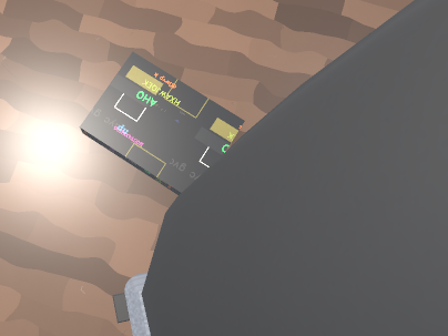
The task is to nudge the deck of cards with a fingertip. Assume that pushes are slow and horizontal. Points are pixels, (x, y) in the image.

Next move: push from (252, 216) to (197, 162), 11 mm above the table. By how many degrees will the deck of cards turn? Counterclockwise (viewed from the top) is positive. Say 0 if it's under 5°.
0
